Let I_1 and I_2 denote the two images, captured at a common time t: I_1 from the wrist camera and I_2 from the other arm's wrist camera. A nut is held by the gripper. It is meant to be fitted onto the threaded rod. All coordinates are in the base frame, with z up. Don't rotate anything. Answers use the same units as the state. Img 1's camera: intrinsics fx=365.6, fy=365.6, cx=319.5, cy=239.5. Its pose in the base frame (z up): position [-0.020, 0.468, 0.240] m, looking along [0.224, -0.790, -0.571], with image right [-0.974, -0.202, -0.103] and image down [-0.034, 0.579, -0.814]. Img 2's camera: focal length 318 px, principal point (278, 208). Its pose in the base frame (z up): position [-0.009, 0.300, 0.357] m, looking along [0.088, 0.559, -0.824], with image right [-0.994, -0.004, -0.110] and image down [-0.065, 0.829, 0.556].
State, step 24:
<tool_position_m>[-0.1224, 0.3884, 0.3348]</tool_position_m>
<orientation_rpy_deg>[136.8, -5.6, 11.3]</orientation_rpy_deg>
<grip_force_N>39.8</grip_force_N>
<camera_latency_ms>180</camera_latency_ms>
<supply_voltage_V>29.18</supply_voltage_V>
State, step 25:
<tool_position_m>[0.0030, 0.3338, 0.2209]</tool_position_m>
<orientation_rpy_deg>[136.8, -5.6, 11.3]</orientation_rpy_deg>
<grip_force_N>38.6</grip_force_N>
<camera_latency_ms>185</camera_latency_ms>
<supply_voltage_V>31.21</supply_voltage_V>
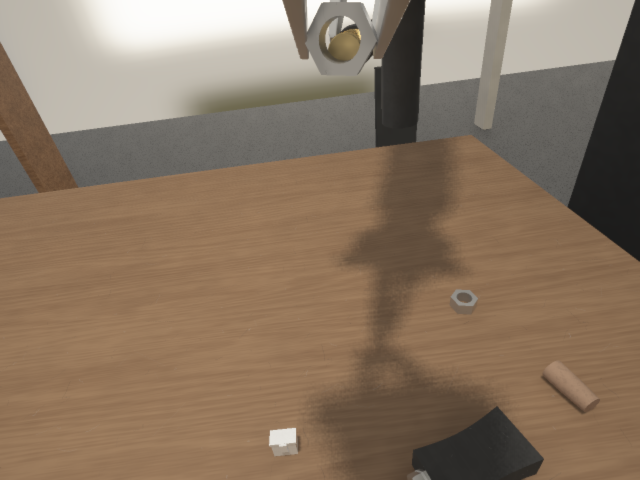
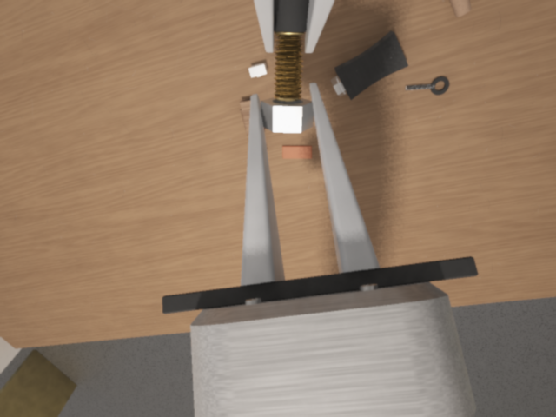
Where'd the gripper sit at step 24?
[-0.1224, 0.3884, 0.3348]
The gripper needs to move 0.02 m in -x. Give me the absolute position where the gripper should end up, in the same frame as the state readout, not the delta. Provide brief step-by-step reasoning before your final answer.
Now at [0.0030, 0.3338, 0.2209]
Move by [-0.0200, 0.0000, 0.0000]
x: 0.0030 - 0.0200 = -0.0170
y: 0.3338 + 0.0000 = 0.3338
z: 0.2209 + 0.0000 = 0.2209
Answer: [-0.0170, 0.3338, 0.2209]
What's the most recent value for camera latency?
185 ms
